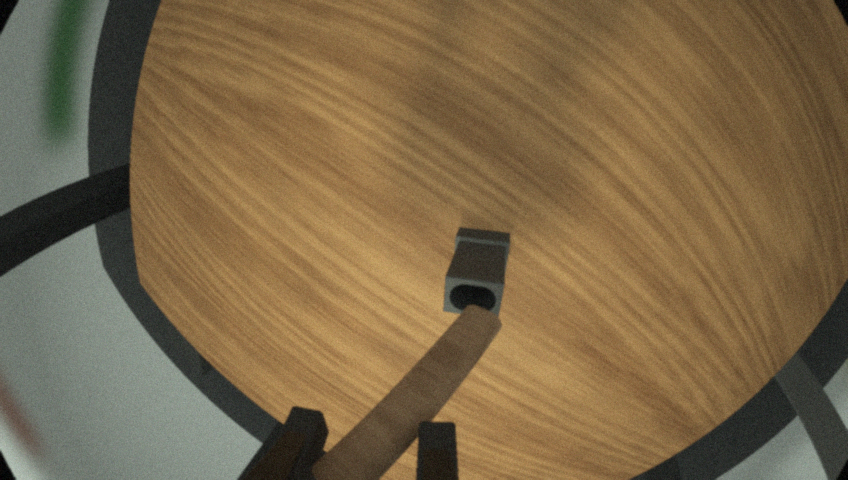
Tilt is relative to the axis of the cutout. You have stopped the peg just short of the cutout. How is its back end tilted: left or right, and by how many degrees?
Left, 22°

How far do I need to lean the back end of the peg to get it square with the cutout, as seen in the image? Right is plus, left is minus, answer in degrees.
22°

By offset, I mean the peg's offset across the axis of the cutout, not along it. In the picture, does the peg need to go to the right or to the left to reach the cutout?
It needs to go to the left.

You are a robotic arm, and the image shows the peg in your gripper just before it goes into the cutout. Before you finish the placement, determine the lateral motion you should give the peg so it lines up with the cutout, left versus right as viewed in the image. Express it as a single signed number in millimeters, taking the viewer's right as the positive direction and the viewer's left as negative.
-5 mm

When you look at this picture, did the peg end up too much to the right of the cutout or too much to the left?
right

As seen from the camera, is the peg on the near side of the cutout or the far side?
far

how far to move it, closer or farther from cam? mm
closer, 5 mm

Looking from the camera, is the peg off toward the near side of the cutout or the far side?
Far side

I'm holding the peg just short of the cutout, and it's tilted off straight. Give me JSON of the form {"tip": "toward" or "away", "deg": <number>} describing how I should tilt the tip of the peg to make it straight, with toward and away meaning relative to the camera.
{"tip": "away", "deg": 12}

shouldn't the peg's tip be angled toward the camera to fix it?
no

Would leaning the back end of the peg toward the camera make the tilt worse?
No
